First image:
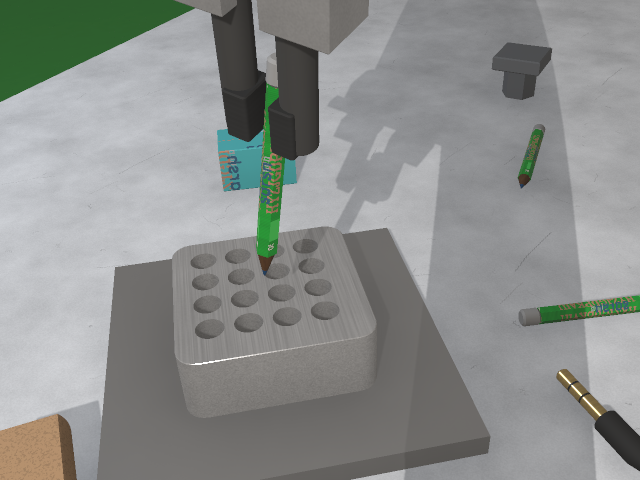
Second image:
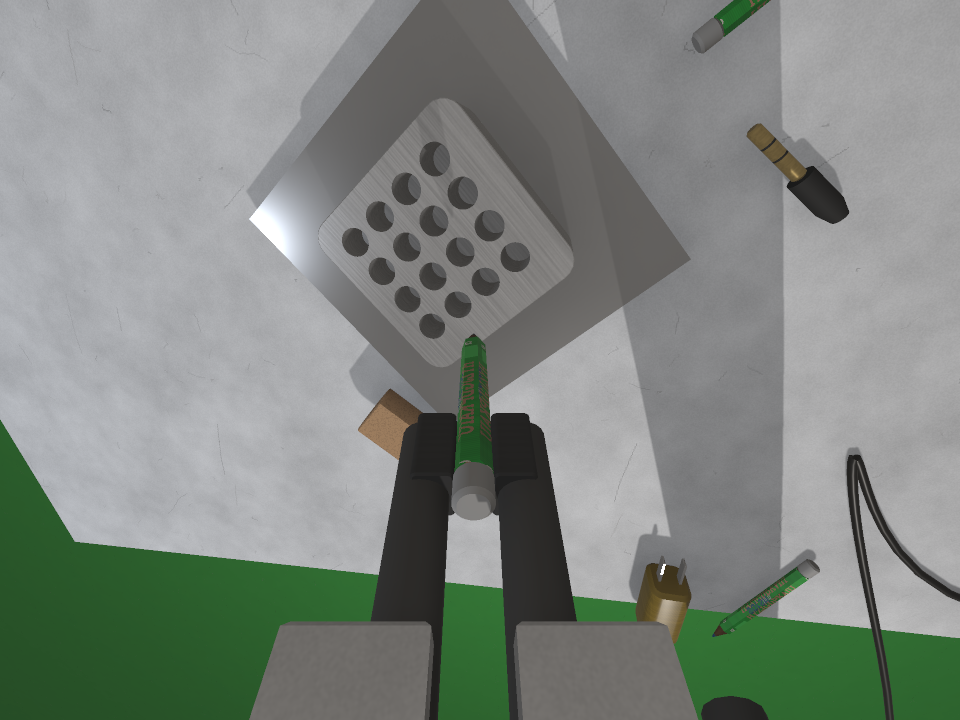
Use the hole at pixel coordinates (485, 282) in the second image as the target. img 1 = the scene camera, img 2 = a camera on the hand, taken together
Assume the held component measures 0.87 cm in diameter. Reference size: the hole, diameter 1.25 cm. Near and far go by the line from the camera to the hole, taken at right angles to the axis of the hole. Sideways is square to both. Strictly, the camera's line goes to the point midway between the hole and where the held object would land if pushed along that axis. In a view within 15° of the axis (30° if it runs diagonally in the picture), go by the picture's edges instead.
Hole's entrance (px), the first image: [287, 316]
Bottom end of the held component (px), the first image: [264, 274]
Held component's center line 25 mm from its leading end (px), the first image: [268, 224]
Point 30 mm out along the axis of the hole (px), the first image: [281, 260]
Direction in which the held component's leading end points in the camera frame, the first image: [-0.11, 0.77, 0.62]
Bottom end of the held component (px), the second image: [473, 334]
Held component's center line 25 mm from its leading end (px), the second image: [473, 361]
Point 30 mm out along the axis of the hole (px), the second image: [474, 302]
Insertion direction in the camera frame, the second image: [0.17, -0.42, 0.89]
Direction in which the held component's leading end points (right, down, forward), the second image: [0.00, -0.42, 0.91]
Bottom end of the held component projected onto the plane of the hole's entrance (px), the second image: [485, 308]
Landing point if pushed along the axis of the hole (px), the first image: [271, 333]

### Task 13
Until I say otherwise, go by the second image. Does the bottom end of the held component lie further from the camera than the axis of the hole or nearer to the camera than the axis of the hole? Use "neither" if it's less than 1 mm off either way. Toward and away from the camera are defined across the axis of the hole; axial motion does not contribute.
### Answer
Further

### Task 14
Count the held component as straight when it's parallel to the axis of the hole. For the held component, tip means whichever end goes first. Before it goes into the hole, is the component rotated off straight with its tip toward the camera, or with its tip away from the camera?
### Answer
It's rotated with its tip away from the camera.

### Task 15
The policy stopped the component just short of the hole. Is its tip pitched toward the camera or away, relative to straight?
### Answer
Its tip is pitched away from the camera.

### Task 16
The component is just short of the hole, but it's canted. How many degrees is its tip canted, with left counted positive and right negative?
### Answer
+8°

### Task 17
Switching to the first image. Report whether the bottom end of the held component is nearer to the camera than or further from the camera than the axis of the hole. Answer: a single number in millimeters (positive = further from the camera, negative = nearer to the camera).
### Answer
-9.8

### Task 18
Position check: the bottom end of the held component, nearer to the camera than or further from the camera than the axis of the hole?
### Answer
Nearer
